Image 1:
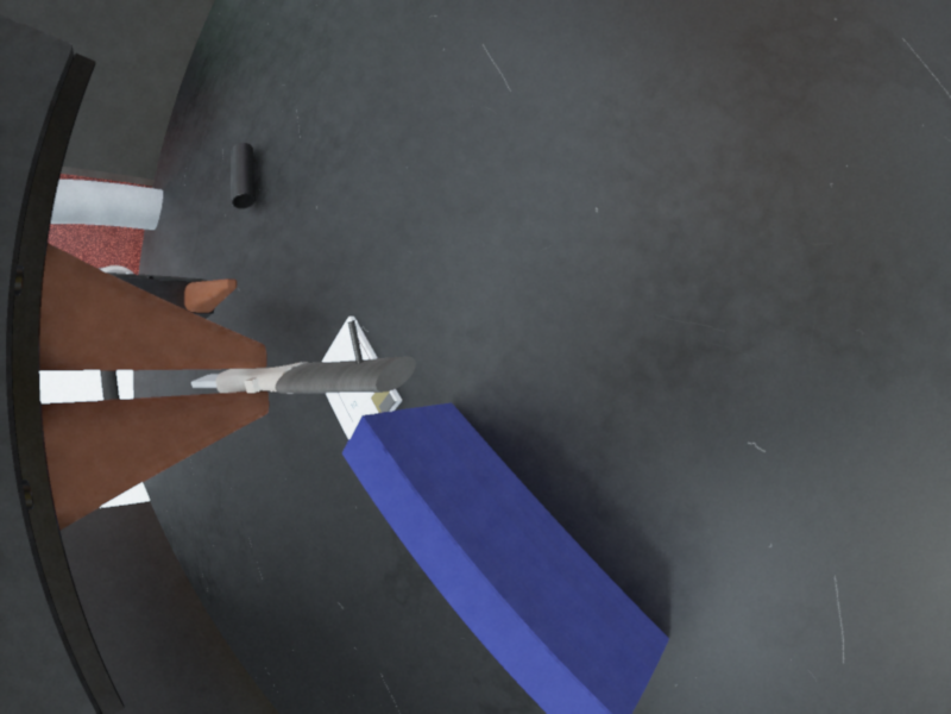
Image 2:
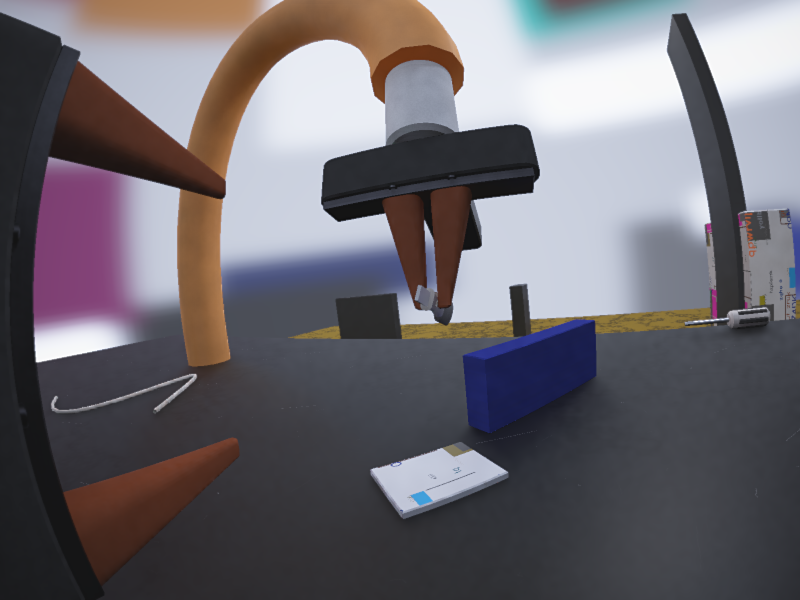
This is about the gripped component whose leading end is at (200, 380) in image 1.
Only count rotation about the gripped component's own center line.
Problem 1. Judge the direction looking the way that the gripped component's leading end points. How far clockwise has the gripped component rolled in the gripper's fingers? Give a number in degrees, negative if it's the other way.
-17
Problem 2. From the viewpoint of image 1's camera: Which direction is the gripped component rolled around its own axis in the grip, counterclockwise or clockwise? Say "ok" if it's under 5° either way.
counterclockwise
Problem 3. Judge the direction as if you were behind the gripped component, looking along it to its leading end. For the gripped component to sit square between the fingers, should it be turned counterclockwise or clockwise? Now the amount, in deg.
clockwise, 17°
